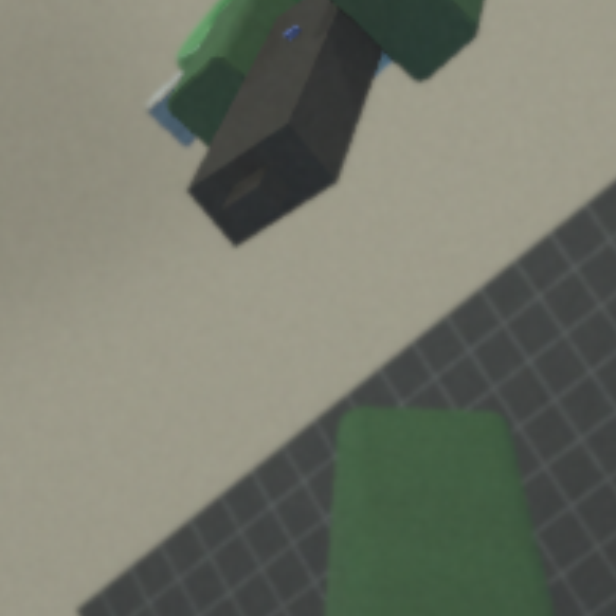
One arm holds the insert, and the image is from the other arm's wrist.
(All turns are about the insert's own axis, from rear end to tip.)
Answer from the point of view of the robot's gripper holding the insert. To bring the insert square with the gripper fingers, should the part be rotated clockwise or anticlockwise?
Clockwise

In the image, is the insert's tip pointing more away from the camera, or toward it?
Toward
